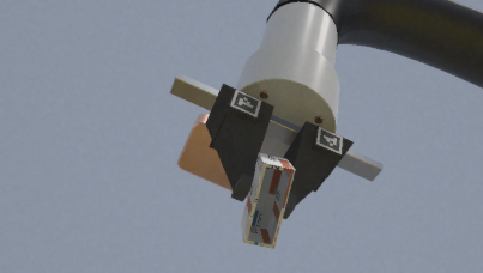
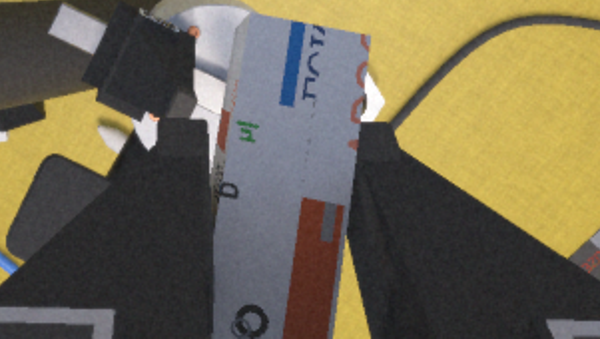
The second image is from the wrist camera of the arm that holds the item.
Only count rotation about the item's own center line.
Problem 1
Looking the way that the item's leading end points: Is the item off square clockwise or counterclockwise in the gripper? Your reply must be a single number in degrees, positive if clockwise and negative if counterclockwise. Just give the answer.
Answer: 10
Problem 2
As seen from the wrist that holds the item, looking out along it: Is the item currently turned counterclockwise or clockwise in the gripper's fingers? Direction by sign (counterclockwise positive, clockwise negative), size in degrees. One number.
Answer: -10
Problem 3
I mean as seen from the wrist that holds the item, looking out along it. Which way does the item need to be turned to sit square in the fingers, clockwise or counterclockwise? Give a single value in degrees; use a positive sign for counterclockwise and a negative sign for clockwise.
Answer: 10
